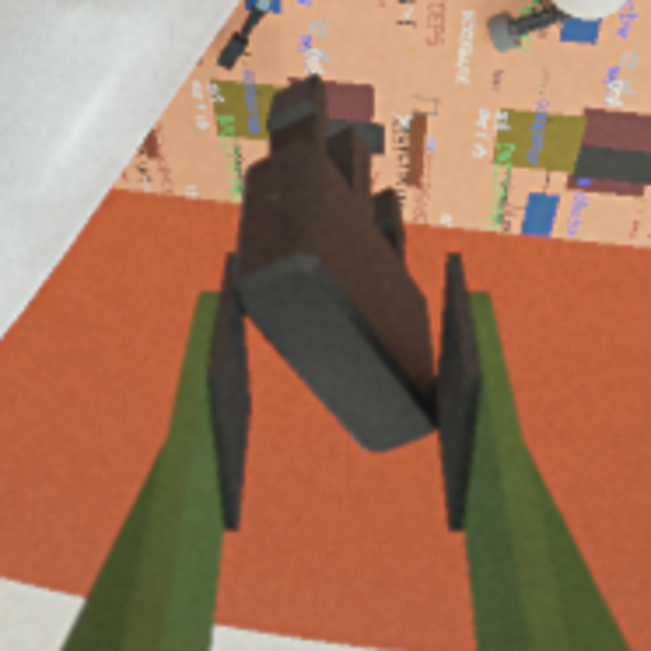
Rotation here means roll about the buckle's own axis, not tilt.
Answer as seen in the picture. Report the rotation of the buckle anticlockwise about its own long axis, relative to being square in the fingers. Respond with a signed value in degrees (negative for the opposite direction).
30

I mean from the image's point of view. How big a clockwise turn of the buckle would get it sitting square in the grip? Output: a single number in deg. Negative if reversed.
30

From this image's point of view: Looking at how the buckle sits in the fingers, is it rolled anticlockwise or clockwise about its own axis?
anticlockwise
